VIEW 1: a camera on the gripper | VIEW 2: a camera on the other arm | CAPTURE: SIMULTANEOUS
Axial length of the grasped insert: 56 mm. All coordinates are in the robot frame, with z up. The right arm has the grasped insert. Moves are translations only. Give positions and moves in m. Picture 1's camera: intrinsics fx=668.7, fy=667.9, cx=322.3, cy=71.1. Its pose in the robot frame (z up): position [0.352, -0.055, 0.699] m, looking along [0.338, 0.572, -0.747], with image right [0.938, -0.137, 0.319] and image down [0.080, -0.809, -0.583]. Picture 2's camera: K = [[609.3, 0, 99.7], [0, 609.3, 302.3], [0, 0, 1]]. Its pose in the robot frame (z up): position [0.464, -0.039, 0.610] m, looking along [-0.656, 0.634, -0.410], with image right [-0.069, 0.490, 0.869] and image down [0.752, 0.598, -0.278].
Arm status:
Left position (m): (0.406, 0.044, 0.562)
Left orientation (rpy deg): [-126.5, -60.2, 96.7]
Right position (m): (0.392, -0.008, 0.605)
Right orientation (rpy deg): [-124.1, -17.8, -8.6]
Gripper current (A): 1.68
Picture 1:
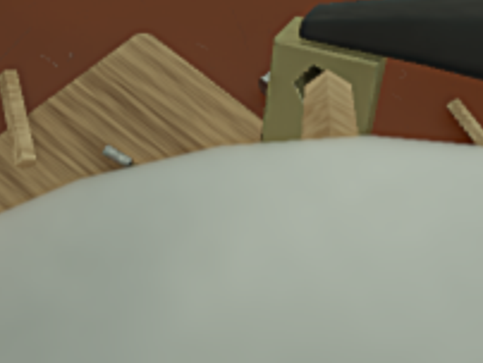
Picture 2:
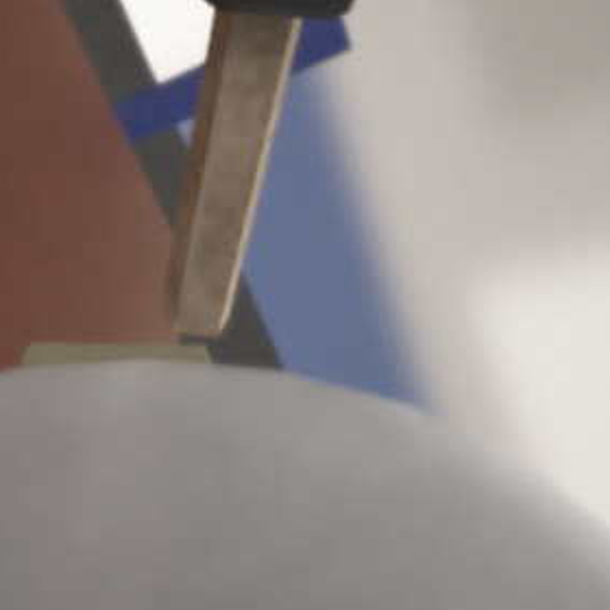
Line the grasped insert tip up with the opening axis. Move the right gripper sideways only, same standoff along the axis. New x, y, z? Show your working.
Now at (0.392, -0.008, 0.605)
Move by (-0.004, -0.001, -0.006)
x: 0.392 - 0.004 = 0.388
y: -0.008 - 0.001 = -0.009
z: 0.605 - 0.006 = 0.599
Final answer: (0.388, -0.009, 0.599)
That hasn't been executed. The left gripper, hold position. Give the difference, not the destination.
(0.000, 0.000, 0.000)
